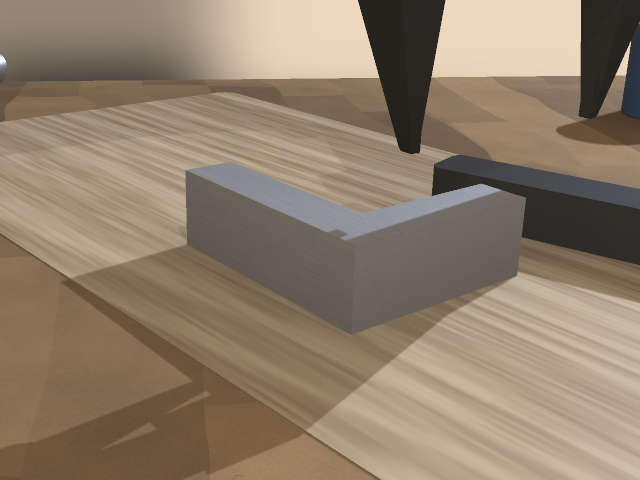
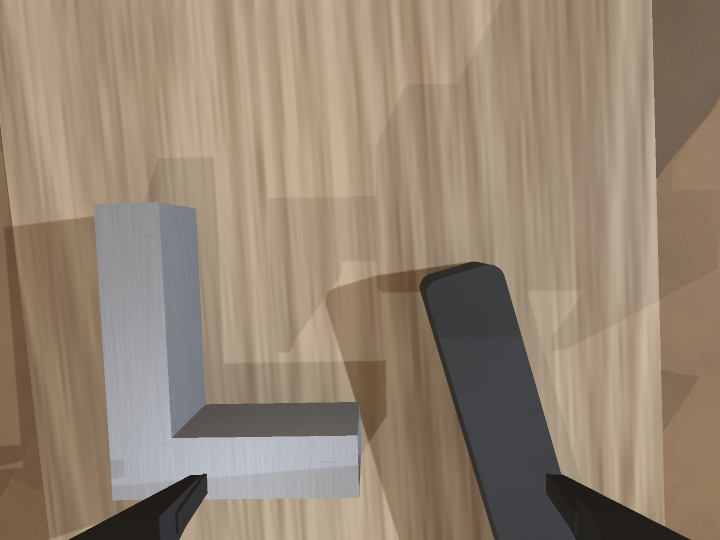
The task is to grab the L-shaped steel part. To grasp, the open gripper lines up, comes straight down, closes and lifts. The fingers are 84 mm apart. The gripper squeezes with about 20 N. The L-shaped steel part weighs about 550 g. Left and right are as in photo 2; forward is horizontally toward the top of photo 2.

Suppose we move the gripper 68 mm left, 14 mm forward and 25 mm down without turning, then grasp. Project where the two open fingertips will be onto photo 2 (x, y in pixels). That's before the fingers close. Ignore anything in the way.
(16, 394) and (287, 392)

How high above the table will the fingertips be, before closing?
20 mm

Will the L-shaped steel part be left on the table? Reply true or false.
false

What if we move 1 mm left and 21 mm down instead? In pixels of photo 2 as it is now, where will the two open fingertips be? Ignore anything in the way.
(230, 444) and (514, 443)

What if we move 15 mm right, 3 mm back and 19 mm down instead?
(281, 458) and (572, 458)

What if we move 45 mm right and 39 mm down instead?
(383, 422) and (638, 421)
